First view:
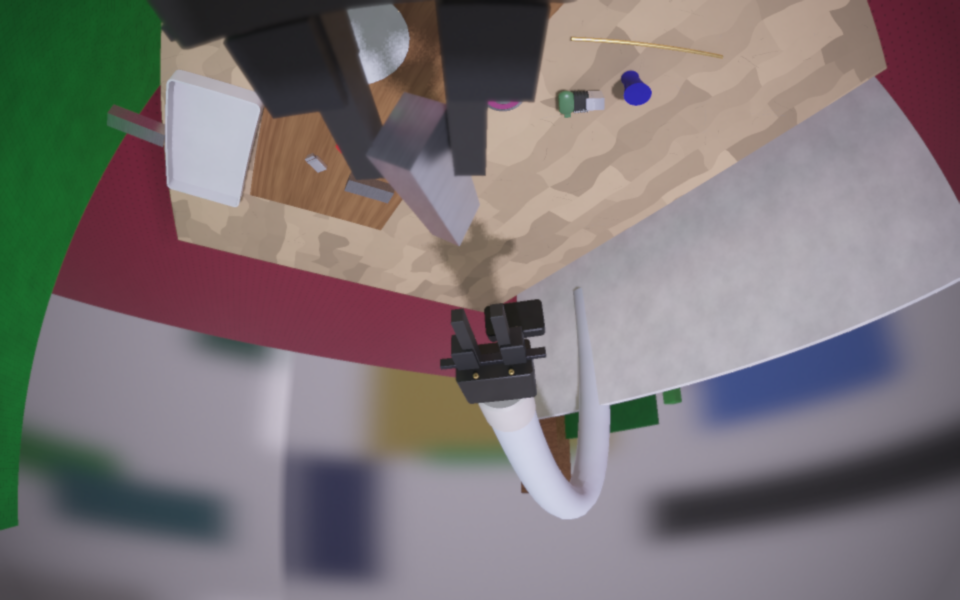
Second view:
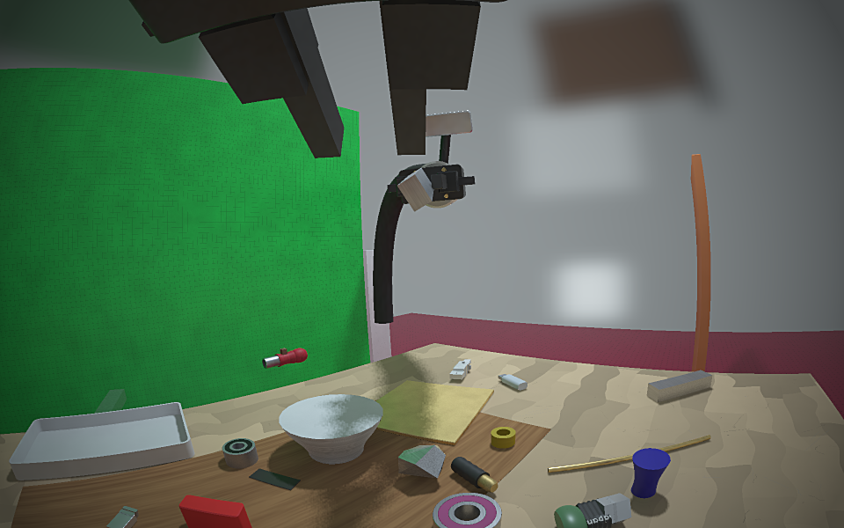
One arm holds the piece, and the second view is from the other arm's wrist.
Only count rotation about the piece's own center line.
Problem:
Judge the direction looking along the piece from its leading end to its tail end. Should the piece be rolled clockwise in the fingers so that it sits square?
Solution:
Yes
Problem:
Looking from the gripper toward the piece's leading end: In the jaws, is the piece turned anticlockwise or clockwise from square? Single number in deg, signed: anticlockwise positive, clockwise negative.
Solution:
-26
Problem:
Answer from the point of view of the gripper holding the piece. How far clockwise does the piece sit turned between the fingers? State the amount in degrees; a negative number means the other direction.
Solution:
26
